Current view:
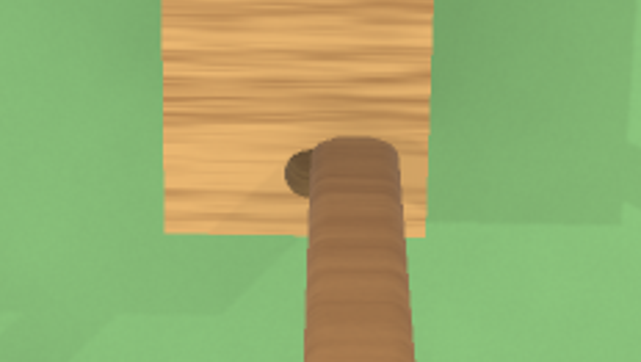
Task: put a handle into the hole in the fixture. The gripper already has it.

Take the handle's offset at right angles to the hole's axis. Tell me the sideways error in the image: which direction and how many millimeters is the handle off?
Right, 3 mm

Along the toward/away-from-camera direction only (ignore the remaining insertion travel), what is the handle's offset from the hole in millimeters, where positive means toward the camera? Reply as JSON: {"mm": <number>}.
{"mm": 4}

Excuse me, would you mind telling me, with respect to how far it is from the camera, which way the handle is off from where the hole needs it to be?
Too near the camera
